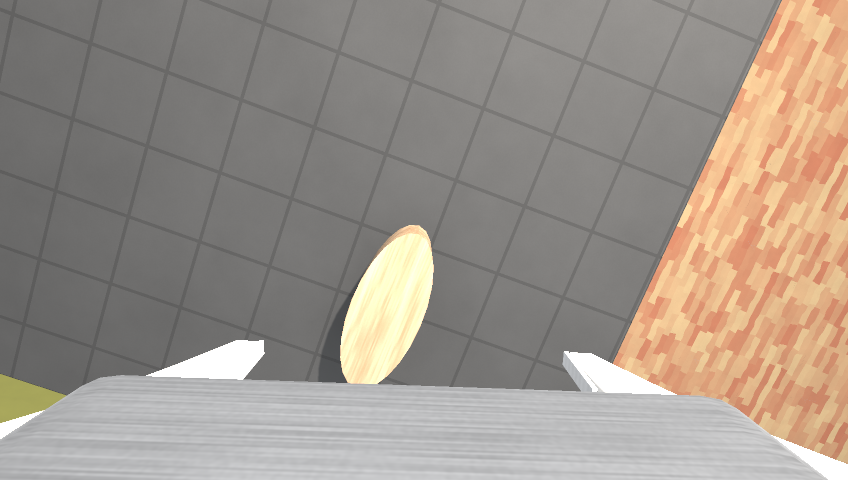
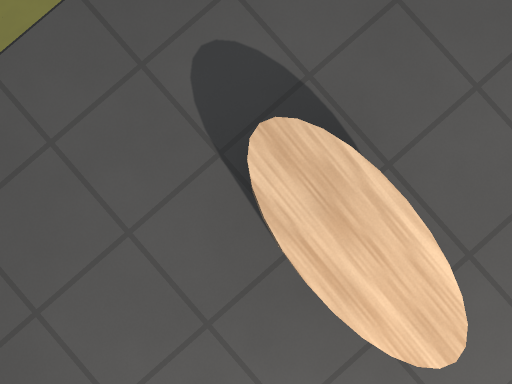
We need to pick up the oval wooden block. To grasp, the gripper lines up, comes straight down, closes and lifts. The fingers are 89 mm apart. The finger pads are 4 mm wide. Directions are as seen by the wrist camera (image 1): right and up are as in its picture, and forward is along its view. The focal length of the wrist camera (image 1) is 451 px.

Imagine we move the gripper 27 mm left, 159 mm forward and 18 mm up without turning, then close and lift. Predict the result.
It's held firmly, and lifts cleanly.

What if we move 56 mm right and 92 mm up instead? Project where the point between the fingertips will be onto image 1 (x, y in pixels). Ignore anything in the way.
(603, 43)

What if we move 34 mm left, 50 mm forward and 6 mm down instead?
(333, 335)

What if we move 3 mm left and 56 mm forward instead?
(409, 319)

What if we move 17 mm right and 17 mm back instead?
(478, 367)
